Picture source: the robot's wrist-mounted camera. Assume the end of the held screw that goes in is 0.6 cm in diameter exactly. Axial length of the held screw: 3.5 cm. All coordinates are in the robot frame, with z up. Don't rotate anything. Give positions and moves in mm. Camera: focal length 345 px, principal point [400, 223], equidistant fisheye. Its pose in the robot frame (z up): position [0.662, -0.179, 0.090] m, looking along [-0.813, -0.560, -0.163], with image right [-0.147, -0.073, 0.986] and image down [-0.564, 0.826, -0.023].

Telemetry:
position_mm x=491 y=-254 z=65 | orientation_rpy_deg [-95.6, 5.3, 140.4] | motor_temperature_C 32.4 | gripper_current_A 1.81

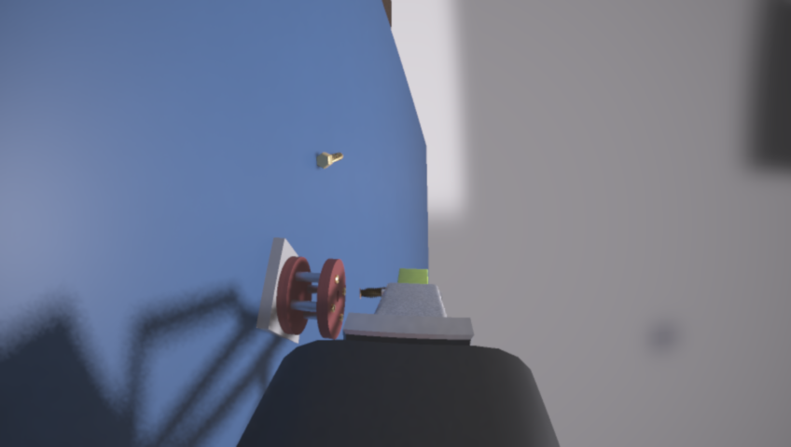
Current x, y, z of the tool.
x=491 y=-254 z=65
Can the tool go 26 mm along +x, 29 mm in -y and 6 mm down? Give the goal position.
x=517 y=-283 z=59
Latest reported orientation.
[-95.6, 5.3, 140.4]
